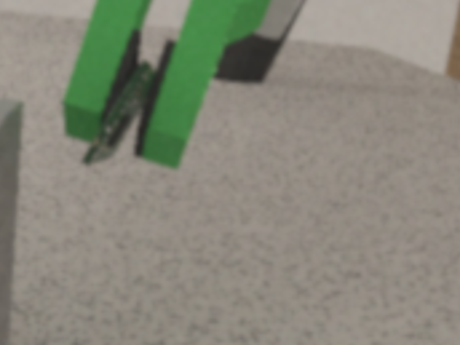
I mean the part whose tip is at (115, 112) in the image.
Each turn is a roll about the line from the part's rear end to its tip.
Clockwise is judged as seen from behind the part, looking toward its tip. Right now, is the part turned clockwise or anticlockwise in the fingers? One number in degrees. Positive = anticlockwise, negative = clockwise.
15
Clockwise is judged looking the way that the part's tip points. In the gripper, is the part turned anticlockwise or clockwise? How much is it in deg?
Anticlockwise, 15°
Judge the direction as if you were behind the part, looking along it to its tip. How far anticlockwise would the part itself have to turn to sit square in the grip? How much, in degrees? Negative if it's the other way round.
-15
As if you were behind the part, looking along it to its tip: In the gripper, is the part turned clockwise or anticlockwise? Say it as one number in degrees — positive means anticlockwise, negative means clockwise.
15
